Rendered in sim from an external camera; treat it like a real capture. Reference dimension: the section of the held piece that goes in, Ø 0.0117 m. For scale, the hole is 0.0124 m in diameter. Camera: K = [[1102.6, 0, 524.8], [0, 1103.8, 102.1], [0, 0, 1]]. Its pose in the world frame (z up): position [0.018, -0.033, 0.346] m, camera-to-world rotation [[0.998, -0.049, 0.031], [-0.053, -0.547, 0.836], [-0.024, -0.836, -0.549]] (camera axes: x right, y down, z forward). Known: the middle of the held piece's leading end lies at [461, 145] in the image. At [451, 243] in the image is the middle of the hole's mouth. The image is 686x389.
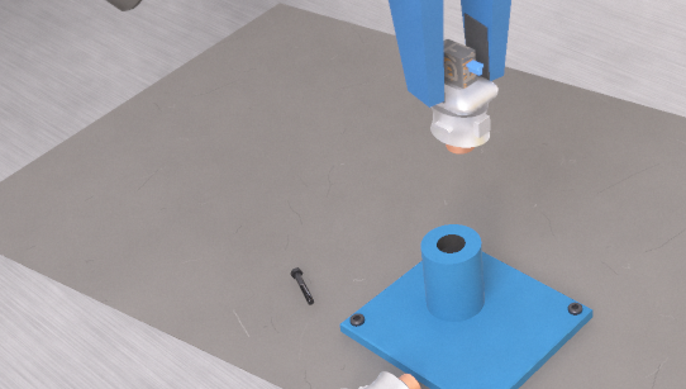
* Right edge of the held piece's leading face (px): [475, 144]
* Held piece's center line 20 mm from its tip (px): [458, 102]
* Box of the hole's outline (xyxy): [436, 234, 465, 253]
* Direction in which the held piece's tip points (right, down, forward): [0.02, 0.84, 0.55]
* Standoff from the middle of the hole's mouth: 59 mm
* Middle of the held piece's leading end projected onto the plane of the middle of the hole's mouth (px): [469, 260]
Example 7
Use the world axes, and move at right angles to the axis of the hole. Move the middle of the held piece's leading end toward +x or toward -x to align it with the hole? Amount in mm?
8 mm -x
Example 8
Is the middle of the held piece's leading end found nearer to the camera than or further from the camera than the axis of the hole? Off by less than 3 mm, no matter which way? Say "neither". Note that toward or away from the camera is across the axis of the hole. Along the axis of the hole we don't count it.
Nearer
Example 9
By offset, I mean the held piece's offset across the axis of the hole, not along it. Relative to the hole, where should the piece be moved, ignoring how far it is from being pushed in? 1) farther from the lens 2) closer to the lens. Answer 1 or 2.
1
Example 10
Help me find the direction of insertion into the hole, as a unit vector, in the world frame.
[0.00, 0.00, -1.00]
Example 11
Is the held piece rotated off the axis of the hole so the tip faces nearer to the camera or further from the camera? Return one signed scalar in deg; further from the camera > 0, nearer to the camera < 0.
0.0
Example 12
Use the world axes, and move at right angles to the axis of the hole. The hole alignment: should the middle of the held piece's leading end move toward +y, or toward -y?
+y
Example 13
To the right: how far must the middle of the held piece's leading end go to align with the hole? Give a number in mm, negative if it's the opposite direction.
-7
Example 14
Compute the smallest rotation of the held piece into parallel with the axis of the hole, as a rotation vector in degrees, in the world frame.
[0, 0, 0]
